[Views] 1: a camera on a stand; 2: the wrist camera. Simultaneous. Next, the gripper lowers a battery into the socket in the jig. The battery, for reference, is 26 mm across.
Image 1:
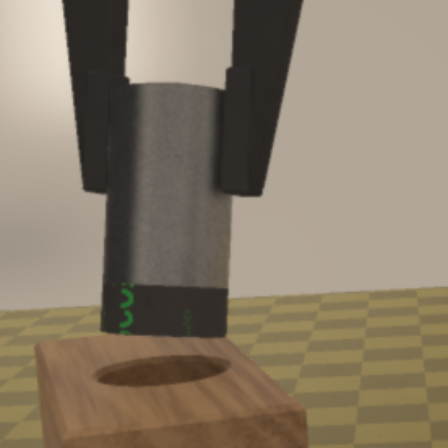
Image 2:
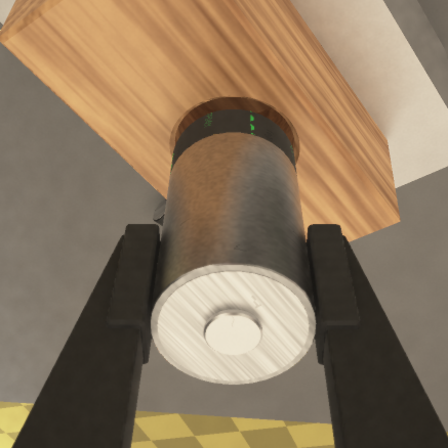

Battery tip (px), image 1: (163, 335)
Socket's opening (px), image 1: (161, 370)
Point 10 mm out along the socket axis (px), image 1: (157, 322)
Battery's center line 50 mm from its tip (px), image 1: (174, 91)
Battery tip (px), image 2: (233, 163)
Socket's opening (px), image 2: (234, 149)
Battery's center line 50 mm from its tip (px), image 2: (233, 329)
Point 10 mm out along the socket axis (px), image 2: (232, 180)
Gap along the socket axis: 6.9 mm
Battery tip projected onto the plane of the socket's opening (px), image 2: (234, 142)
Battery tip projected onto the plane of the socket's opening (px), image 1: (166, 368)

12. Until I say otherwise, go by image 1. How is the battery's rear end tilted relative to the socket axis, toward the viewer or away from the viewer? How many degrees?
Away, 9°

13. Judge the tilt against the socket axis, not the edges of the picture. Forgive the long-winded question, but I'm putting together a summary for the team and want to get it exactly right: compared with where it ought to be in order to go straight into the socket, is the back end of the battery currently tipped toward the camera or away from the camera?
Away

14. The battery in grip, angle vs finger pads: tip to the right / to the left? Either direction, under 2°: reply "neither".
neither

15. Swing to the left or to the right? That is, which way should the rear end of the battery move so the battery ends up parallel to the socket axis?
Left

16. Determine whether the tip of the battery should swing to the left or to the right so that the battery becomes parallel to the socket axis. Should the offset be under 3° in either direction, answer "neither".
Right

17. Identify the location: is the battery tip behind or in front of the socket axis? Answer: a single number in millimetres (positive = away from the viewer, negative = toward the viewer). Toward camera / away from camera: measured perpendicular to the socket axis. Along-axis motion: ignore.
1.6

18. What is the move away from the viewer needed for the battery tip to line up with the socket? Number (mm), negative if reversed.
-1.6
